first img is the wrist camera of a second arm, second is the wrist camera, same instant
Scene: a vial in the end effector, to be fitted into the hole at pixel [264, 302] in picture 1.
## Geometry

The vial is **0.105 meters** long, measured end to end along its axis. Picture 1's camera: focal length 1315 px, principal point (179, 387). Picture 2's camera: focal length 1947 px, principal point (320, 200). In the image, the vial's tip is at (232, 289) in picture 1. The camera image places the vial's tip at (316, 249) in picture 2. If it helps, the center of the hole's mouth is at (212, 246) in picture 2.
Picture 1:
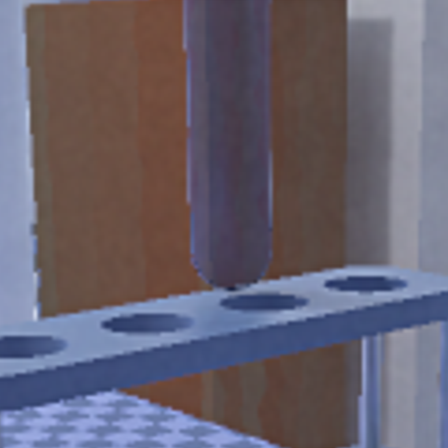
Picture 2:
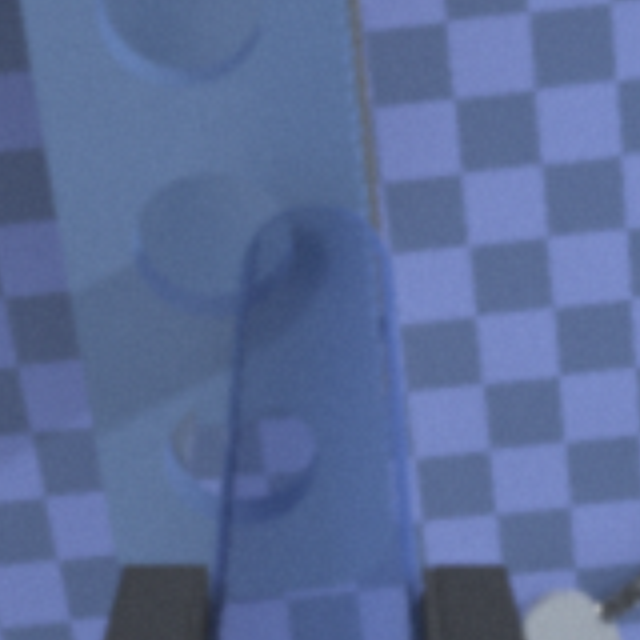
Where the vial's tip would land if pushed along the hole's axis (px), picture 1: (232, 293)
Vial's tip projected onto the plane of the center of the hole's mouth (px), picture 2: (316, 245)
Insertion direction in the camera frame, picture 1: [0.03, 0.96, 0.26]

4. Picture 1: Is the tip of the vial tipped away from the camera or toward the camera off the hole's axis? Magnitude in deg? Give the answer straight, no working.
0.0 deg

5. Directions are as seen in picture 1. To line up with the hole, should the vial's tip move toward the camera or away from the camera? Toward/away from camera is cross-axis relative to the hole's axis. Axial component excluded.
Toward
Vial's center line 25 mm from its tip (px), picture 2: (316, 342)
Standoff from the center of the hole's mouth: 1 mm

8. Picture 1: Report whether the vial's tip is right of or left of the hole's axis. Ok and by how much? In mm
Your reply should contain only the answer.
Left, 7 mm

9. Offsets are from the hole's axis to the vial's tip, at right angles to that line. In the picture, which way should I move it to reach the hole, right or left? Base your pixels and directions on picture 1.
right
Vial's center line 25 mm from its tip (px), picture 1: (230, 177)
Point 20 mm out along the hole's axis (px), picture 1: (263, 210)

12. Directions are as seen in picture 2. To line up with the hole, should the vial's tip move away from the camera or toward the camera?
Away
